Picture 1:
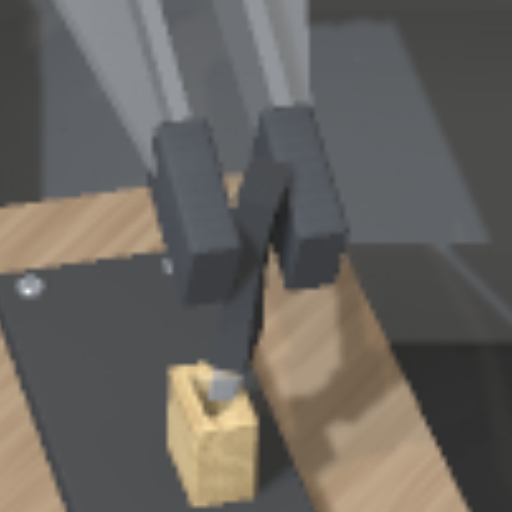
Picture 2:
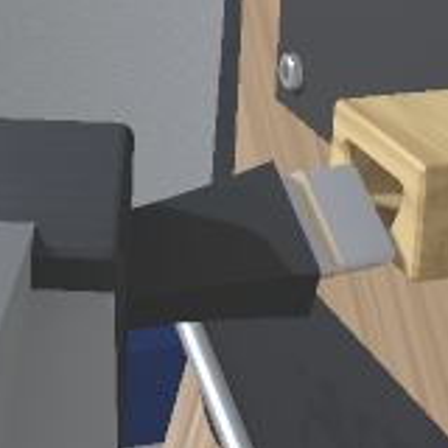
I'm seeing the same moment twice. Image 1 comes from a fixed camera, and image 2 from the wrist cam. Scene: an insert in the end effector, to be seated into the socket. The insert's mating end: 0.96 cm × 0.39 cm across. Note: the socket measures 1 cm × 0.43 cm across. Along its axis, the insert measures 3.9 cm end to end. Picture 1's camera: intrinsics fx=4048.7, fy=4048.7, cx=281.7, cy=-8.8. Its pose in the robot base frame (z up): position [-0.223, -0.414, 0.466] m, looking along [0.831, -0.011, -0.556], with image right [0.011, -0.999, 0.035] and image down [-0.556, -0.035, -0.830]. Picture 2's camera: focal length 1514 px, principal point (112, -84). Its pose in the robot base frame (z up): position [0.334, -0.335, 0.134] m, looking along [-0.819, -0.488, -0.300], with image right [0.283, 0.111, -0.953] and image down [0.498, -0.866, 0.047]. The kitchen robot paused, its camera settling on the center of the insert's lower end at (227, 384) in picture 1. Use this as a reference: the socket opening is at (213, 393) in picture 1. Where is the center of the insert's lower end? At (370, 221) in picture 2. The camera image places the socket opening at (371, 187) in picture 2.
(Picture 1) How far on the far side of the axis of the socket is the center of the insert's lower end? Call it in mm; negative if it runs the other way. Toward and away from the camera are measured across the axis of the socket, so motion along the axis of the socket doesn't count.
+1.7

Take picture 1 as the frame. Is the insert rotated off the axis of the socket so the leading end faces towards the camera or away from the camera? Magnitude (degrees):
0.7° away

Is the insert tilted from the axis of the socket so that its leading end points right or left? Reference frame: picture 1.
left

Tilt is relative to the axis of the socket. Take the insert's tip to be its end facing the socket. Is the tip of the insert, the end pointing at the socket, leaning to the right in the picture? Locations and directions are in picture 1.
No

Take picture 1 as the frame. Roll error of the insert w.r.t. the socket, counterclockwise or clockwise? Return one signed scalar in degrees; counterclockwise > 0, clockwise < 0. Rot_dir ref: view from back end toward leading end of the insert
-28.9

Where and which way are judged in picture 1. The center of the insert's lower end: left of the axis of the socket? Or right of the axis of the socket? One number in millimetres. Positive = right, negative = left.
+2.0

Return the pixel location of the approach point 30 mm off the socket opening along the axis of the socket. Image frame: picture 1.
(218, 234)

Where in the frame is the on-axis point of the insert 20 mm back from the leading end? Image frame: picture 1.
(246, 281)

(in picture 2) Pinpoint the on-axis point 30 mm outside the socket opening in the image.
(14, 227)

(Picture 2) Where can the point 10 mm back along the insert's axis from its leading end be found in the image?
(255, 244)

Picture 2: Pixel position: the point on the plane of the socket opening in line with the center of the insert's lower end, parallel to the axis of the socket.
(375, 220)

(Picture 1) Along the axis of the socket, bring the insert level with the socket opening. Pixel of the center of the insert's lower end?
(227, 386)
